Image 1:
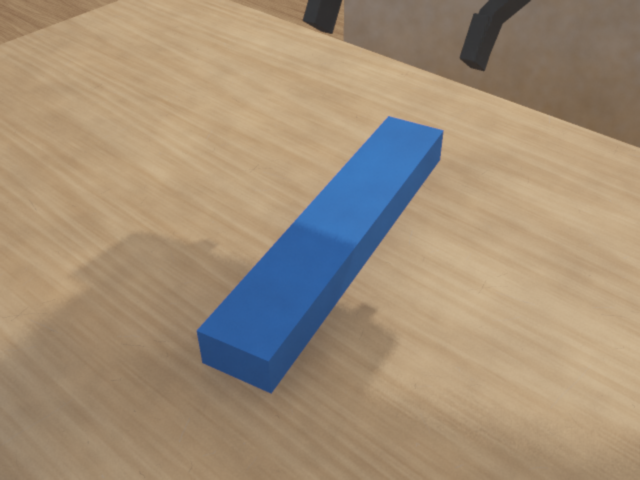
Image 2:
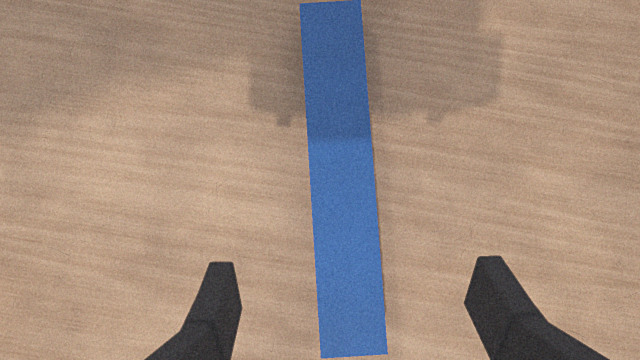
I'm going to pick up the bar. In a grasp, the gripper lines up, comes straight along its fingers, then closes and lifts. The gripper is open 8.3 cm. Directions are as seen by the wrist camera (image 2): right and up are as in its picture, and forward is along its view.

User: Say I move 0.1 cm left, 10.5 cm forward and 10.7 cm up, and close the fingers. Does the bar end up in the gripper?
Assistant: Yes

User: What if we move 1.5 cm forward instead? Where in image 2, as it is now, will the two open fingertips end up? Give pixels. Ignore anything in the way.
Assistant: (247, 274) and (452, 269)

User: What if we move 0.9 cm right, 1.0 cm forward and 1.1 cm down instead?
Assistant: (268, 306) and (481, 302)

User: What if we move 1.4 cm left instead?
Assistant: (198, 285) and (429, 280)

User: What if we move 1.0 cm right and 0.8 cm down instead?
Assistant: (265, 308) and (496, 303)
